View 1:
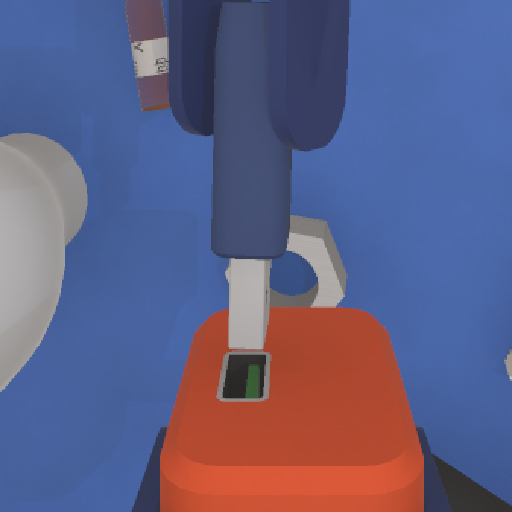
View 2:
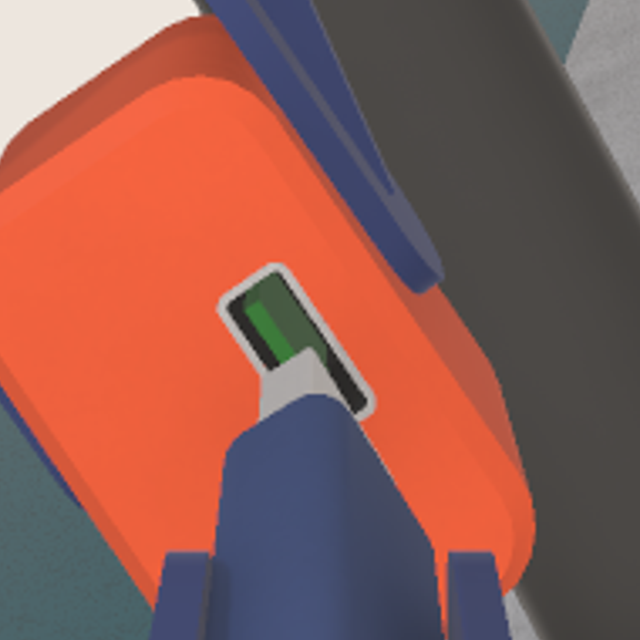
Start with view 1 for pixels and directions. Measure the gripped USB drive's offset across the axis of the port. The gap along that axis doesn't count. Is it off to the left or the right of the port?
right

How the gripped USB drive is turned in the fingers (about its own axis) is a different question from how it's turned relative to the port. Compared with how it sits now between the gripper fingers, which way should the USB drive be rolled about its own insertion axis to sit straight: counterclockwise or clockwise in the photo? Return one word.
clockwise

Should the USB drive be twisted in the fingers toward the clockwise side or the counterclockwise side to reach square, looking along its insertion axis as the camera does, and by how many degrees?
the clockwise side, 31.6 degrees

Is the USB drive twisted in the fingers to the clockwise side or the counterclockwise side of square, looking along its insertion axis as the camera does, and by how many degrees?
the counterclockwise side, 31.6 degrees

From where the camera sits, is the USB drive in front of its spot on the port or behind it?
behind

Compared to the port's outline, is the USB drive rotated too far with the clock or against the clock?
with

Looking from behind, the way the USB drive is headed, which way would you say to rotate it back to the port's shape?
Counterclockwise.
